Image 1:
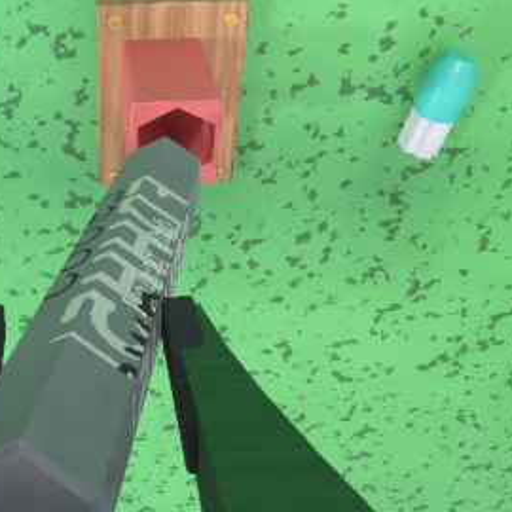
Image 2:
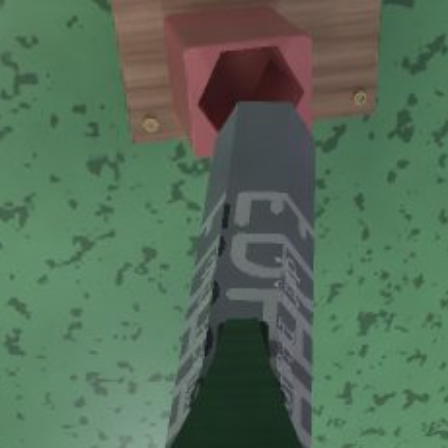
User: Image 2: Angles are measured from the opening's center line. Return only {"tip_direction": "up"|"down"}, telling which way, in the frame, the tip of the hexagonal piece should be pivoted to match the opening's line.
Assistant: {"tip_direction": "down"}

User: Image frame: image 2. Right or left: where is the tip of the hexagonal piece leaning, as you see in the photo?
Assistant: right

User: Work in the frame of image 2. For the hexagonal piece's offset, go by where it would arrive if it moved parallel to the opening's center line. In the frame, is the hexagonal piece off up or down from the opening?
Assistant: down

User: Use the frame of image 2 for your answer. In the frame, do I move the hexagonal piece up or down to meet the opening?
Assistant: up

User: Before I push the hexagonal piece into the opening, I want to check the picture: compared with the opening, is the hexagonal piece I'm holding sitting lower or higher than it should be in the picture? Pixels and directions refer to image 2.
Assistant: lower
